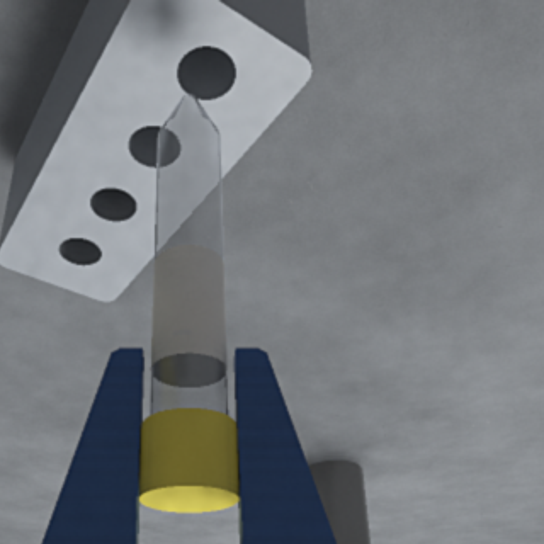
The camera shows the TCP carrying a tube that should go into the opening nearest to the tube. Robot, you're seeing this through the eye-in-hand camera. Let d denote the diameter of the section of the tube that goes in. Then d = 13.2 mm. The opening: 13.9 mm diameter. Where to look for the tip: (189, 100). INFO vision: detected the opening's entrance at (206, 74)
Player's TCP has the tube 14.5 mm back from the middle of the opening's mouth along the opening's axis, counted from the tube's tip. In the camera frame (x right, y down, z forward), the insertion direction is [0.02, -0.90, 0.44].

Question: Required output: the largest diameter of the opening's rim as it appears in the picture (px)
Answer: 60 px

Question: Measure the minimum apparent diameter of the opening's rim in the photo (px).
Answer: 54 px

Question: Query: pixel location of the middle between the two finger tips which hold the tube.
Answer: (189, 353)

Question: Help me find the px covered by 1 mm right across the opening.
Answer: 4.3

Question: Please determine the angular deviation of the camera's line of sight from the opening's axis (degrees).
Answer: 36°

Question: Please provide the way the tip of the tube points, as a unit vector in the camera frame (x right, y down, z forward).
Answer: [0.00, -0.91, 0.41]

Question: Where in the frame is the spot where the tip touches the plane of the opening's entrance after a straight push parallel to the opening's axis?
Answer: (190, 56)

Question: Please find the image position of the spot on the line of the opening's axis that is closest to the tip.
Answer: (206, 117)

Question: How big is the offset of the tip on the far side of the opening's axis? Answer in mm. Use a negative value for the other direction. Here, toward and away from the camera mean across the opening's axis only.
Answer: -4

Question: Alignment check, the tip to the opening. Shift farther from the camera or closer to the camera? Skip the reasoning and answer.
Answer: Farther

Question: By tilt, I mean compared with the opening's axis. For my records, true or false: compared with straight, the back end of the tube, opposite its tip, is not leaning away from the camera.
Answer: False

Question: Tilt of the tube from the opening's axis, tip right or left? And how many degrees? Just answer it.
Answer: Left, 1°

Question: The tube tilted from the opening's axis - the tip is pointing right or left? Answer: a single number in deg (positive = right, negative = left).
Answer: -1

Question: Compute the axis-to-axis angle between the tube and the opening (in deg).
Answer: 2°
